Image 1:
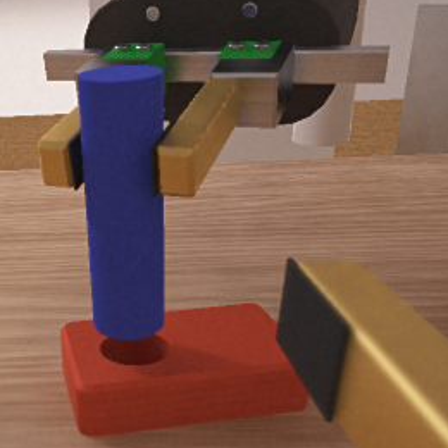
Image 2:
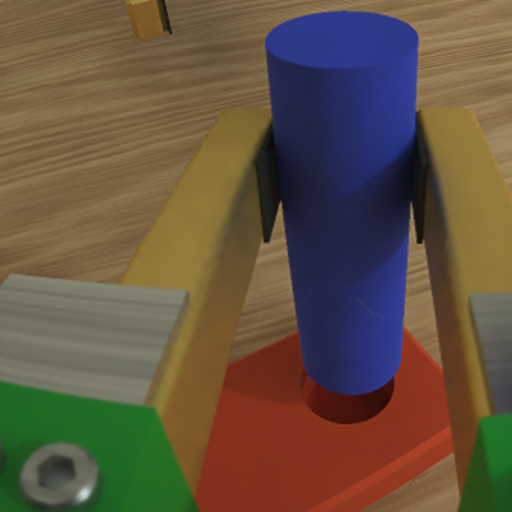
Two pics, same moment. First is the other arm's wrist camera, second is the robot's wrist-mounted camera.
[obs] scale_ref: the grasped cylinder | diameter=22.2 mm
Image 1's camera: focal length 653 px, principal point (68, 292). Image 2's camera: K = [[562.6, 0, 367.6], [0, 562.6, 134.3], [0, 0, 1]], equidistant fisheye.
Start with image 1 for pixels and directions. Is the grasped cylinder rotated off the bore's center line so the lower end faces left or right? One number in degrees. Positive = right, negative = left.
1

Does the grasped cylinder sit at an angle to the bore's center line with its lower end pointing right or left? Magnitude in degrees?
right, 1°

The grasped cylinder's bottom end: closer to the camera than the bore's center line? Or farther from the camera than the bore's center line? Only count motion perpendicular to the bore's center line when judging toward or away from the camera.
closer

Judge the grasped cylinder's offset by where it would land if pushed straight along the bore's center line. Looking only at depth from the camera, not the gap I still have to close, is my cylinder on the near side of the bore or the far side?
It's on the near side.

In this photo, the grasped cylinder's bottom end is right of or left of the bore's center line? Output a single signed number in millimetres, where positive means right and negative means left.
-1.8

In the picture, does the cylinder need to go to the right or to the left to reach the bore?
It needs to go to the right.

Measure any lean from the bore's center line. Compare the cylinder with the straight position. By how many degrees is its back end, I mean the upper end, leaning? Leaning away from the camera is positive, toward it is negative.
-4°

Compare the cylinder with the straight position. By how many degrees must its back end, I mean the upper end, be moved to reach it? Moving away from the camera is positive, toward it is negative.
+4°
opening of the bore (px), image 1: (134, 347)
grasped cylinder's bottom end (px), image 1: (128, 320)
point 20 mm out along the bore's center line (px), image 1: (134, 290)
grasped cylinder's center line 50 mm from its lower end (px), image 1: (123, 165)
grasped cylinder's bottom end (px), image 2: (351, 353)
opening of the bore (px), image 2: (347, 382)
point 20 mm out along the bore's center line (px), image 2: (344, 337)
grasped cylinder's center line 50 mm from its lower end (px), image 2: (345, 174)
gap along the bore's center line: 10.2 mm
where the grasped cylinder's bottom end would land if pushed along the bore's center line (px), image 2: (352, 375)
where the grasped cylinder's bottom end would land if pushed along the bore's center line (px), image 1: (129, 349)

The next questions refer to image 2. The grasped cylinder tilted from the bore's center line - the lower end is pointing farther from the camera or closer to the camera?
closer
